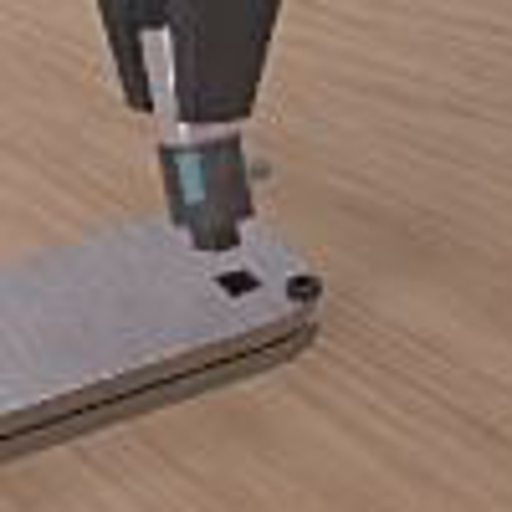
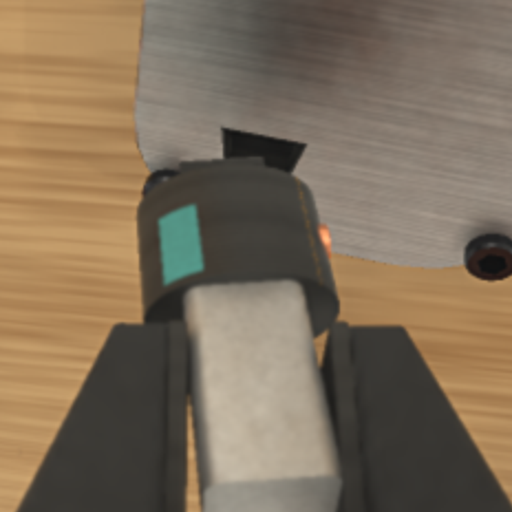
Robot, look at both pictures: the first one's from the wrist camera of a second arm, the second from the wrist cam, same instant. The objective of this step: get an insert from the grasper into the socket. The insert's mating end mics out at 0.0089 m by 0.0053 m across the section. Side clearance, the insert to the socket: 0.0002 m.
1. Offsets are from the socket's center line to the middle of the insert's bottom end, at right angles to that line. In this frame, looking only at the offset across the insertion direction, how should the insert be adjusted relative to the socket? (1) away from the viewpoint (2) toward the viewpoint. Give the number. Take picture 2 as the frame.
1
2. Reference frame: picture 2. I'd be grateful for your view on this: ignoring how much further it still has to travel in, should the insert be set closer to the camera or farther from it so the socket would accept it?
farther
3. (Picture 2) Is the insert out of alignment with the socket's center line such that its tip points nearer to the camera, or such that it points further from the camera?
nearer
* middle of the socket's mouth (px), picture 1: [238, 282]
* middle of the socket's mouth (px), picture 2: [259, 156]
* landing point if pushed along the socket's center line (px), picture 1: [225, 298]
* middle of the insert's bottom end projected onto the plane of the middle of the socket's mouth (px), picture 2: [232, 122]
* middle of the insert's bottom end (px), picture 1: [218, 247]
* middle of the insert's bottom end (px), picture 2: [220, 176]
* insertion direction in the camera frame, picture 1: [0.07, 0.83, 0.55]
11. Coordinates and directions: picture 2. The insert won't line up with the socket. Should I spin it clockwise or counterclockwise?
Spin it 6° clockwise.
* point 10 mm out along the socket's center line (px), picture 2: [249, 212]
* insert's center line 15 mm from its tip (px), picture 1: [202, 162]
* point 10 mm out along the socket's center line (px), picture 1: [231, 231]
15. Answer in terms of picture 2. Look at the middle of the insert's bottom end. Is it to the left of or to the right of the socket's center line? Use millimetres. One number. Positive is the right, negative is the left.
-4
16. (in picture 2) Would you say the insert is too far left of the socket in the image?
Yes
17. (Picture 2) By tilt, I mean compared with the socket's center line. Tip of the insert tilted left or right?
Left
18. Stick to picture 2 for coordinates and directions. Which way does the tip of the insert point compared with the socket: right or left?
Left
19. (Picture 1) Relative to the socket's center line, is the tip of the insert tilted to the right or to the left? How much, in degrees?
3 deg right
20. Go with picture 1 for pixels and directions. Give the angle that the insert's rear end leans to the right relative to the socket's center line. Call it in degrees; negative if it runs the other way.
-3
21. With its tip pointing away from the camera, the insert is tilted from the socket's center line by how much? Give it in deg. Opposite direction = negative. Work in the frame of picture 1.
-15
